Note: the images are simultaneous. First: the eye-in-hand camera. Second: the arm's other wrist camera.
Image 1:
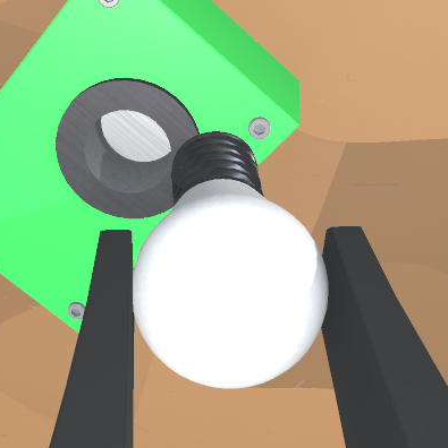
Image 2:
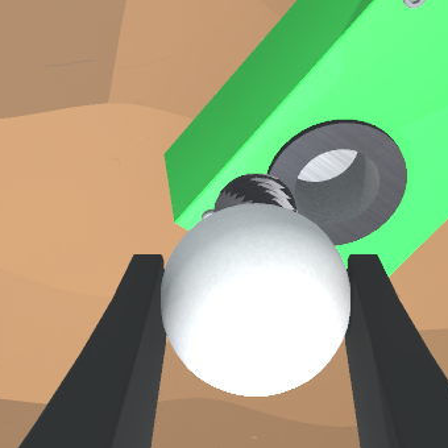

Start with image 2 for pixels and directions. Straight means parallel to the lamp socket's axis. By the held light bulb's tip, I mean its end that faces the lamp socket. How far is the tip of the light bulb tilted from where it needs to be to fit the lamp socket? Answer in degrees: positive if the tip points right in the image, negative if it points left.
+5°
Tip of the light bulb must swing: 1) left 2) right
1
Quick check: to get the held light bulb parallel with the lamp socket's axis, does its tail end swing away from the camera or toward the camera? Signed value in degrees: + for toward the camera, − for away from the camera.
-12
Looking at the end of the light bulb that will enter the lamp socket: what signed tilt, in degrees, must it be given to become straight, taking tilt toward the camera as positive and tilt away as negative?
12°
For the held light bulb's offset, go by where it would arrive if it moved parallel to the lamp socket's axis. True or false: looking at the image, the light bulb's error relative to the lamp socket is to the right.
False
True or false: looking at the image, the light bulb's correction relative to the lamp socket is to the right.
True
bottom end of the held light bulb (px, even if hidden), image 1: (213,166)
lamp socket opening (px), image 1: (127,152)
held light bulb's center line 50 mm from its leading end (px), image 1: (235,351)
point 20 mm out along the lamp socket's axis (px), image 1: (108,193)
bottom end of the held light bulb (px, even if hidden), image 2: (255,209)
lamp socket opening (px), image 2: (337,187)
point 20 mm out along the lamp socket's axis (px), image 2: (361,242)
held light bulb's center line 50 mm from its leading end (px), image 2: (255,342)
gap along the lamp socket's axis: 5.5 mm
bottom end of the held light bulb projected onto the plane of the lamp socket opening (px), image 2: (251,195)
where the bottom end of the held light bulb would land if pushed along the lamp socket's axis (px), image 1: (216,155)
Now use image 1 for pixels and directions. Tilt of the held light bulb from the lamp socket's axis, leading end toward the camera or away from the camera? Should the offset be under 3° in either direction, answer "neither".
toward
